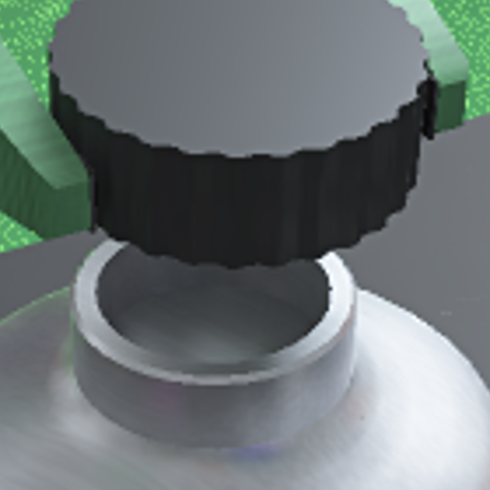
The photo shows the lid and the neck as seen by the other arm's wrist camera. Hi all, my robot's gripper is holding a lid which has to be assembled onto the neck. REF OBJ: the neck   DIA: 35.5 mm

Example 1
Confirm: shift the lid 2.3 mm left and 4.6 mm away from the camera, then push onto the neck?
Yes. It's already straight, so go ahead.

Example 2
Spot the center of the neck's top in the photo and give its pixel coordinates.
(213,289)

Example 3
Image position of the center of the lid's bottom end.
(234,157)

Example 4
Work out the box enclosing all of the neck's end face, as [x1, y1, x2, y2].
[75, 211, 351, 376]

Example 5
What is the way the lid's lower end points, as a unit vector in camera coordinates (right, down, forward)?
[-0.01, 0.76, 0.65]

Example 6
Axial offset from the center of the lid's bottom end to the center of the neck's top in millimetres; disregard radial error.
22.2 mm

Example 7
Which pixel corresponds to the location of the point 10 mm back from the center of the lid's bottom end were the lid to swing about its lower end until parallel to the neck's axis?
(235,81)

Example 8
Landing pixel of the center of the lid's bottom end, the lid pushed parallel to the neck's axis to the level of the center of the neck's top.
(232,312)
